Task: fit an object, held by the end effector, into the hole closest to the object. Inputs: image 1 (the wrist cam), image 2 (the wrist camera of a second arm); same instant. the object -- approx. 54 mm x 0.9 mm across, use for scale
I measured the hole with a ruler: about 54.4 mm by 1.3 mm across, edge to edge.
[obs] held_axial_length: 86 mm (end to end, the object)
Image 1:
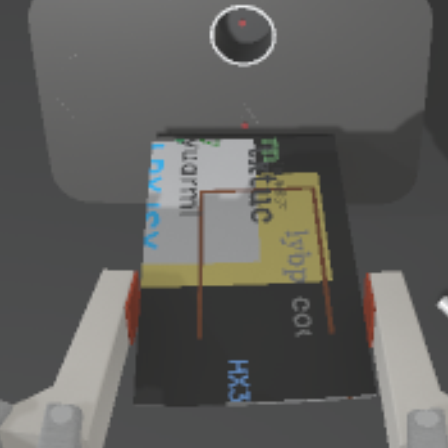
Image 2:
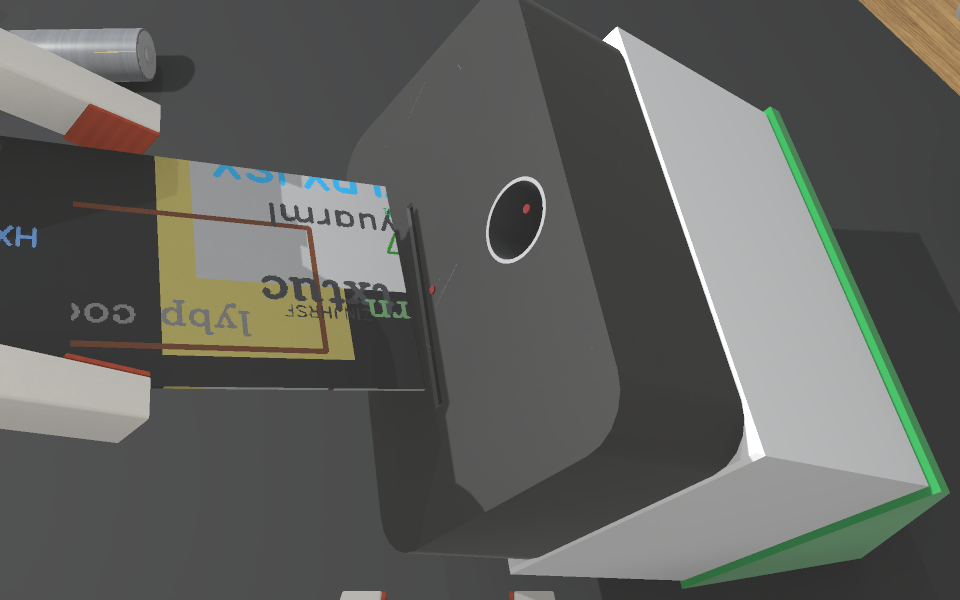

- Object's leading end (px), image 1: (243, 139)
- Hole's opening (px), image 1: (245, 136)
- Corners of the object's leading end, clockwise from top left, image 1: (157, 140), (329, 135), (329, 137), (157, 143)
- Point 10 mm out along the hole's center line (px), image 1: (243, 154)
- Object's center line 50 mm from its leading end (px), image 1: (249, 276)
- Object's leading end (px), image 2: (404, 282)
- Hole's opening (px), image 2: (422, 298)
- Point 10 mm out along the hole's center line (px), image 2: (387, 289)
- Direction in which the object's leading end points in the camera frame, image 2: [0.87, 0.06, 0.49]
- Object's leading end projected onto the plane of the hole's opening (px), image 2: (432, 290)
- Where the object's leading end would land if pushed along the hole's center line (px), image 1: (244, 125)

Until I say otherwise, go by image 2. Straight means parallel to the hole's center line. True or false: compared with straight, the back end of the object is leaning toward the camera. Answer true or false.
false

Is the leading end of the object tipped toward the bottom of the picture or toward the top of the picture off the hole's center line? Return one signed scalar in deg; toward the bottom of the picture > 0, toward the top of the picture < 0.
-10

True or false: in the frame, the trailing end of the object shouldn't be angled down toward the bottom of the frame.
True

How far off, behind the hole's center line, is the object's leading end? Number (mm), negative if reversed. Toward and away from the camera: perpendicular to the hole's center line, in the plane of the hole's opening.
-3

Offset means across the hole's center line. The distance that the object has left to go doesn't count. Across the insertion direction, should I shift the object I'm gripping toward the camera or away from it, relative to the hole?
I should shift it away from the camera.
